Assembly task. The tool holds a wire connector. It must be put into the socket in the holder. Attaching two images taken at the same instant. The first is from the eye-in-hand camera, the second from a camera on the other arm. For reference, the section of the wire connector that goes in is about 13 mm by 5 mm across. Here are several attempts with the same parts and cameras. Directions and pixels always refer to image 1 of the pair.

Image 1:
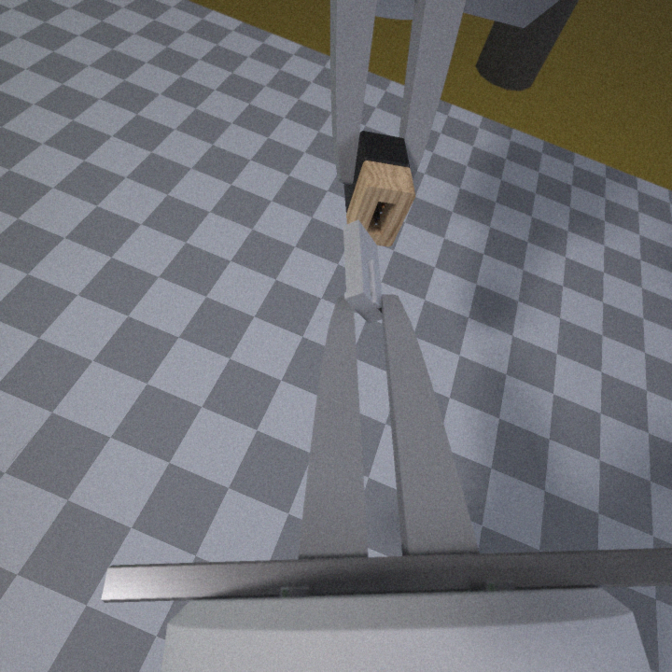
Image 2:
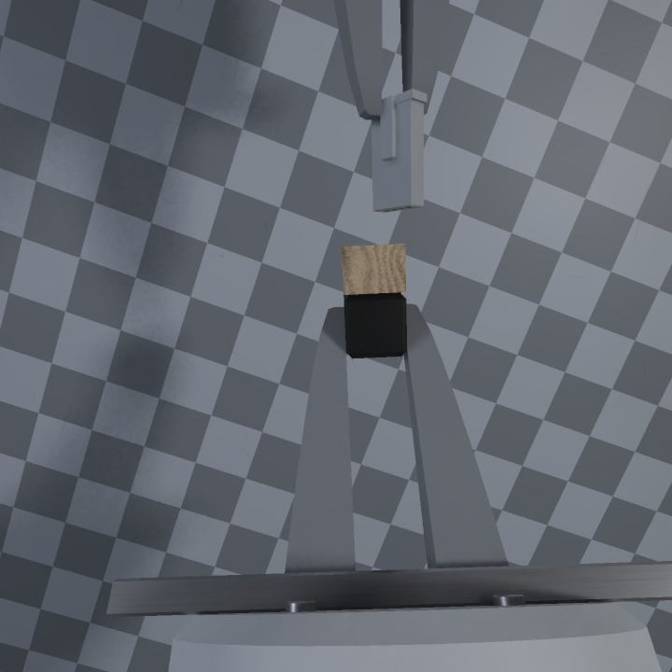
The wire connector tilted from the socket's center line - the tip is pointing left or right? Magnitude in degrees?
Right, 1°

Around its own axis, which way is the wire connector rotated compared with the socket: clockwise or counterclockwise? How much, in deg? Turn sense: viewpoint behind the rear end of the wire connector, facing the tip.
Counterclockwise, 42°

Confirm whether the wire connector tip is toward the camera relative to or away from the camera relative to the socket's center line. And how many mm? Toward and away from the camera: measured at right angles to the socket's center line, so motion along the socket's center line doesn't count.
Toward, 3.4 mm
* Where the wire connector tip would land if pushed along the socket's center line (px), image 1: (358, 214)
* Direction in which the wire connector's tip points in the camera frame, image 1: [-0.03, -0.87, 0.50]

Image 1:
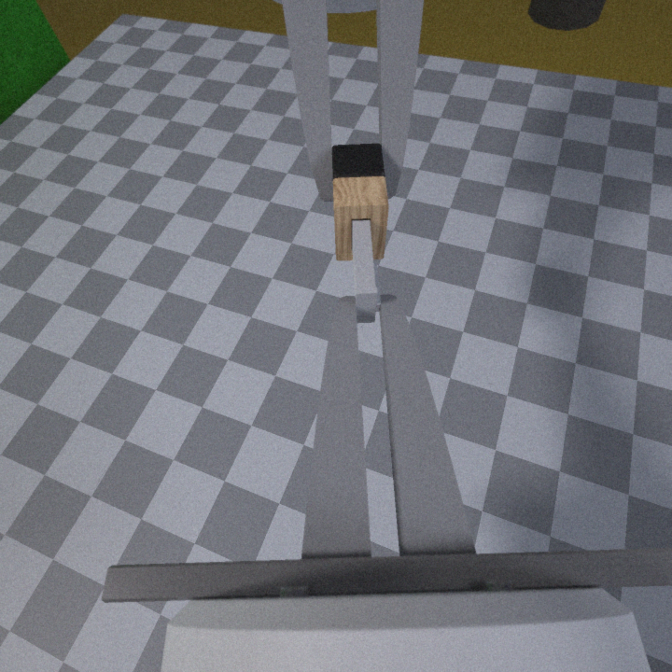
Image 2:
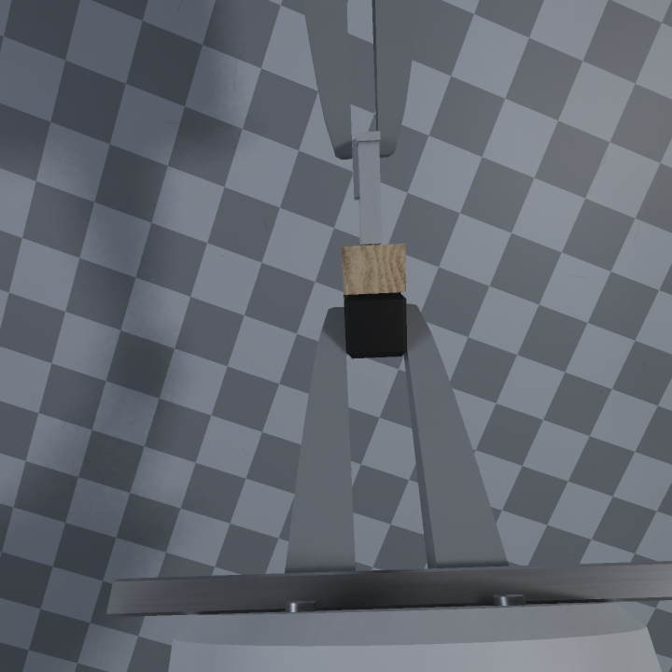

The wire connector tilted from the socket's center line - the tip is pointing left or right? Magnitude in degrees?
0°

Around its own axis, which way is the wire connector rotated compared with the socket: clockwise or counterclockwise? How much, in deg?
0°

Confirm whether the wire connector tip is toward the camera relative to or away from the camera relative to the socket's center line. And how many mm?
0.0 mm
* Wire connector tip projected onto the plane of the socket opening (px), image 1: (360, 235)
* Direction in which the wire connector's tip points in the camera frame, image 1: [-0.03, -0.87, 0.50]
